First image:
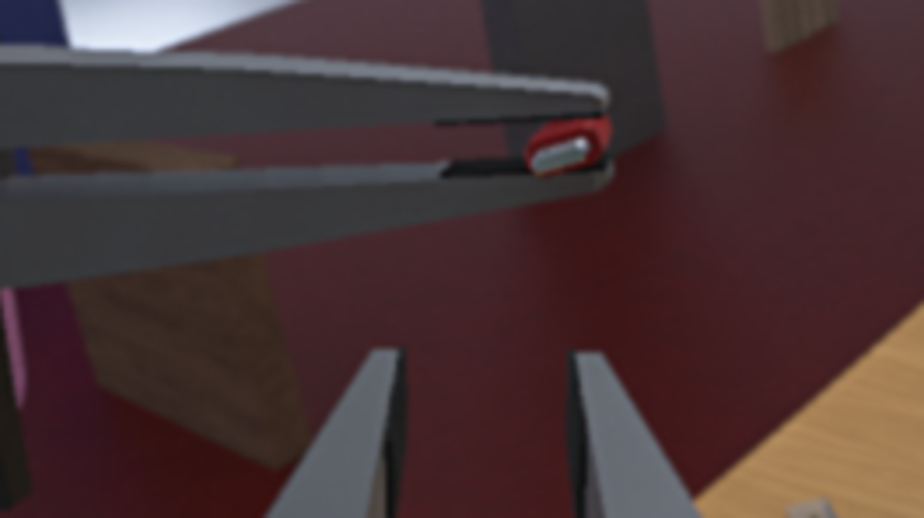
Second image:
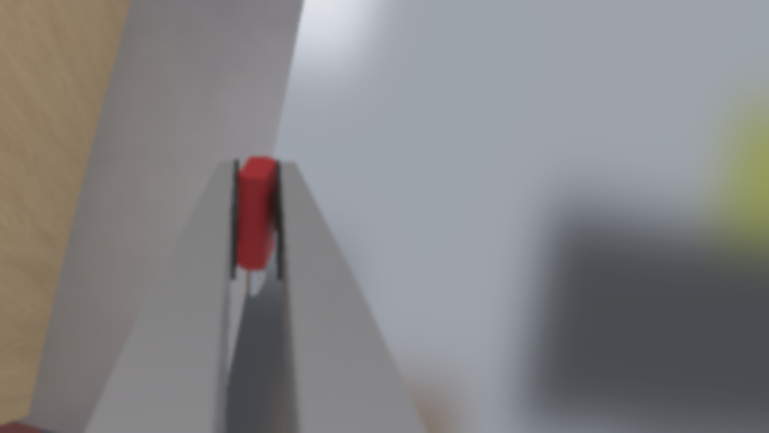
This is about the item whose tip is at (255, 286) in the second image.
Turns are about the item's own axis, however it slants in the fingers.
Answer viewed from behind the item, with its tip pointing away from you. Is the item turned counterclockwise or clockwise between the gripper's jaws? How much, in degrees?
14° clockwise
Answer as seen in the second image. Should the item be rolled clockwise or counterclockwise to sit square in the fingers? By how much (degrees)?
14° counterclockwise
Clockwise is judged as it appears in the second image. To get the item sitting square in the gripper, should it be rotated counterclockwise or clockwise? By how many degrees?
14° counterclockwise
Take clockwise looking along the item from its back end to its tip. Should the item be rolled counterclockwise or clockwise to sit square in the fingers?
counterclockwise
